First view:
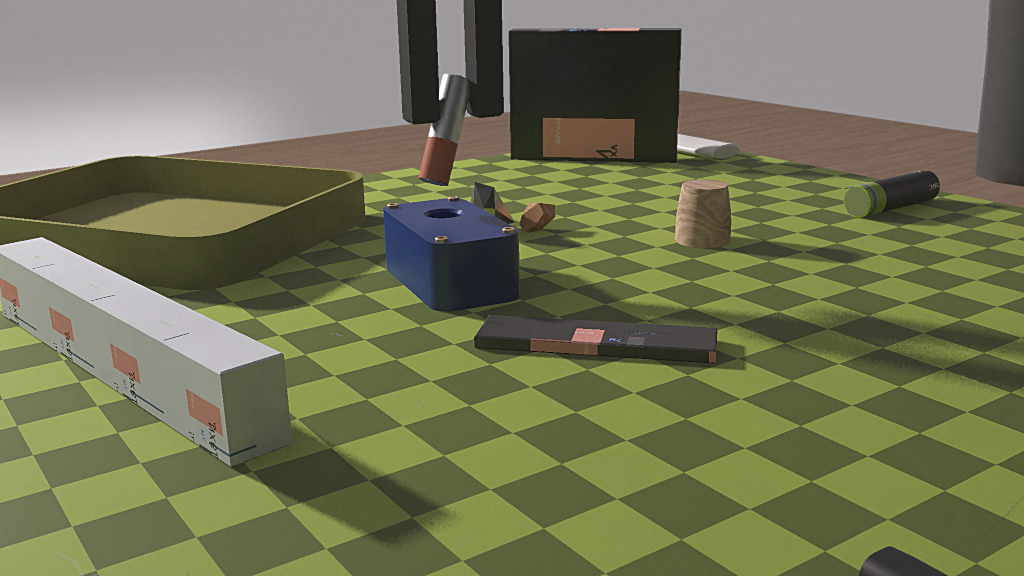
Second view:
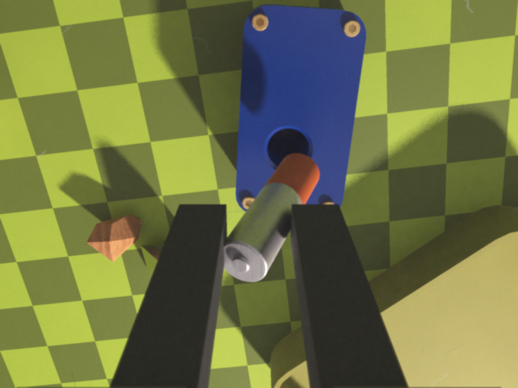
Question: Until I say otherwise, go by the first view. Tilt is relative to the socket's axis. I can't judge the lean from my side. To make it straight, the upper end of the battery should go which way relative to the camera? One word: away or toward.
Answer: toward
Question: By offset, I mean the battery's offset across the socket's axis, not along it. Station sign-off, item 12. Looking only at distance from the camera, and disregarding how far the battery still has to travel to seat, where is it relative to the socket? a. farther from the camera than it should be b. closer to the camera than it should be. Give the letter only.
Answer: a
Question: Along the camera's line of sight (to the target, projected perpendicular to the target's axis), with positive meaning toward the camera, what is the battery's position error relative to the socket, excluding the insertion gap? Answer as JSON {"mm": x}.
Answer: {"mm": -1.5}
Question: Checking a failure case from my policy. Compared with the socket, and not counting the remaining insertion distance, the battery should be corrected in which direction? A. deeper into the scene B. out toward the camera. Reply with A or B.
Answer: B
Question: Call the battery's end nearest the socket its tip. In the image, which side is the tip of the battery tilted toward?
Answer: Left
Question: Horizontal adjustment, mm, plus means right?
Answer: 4.4 mm
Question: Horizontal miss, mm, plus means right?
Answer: -4.4 mm
